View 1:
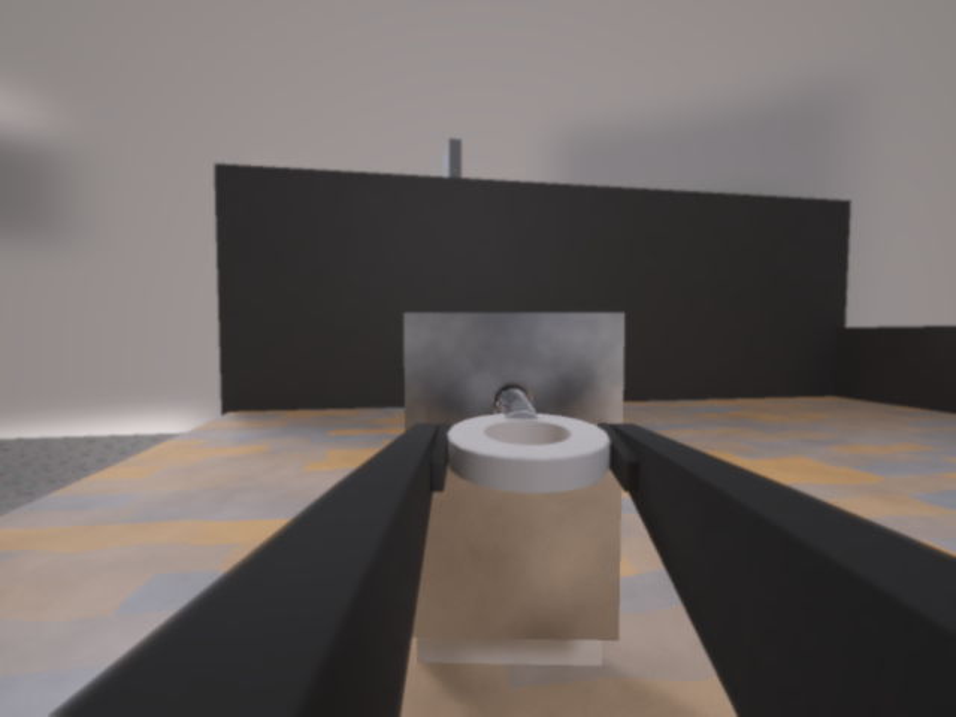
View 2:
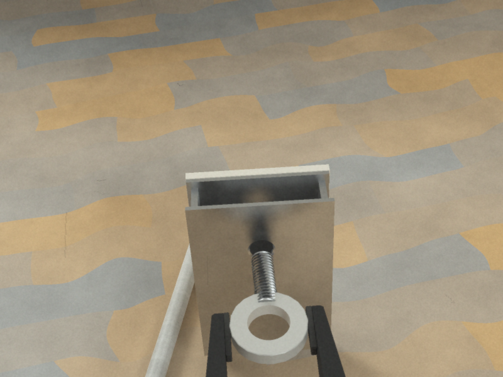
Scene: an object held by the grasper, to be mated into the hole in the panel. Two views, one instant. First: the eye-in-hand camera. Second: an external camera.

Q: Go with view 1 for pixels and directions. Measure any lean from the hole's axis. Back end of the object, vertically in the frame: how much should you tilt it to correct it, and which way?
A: 4°, up
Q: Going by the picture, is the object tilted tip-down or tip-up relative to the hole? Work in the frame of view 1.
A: tip-up
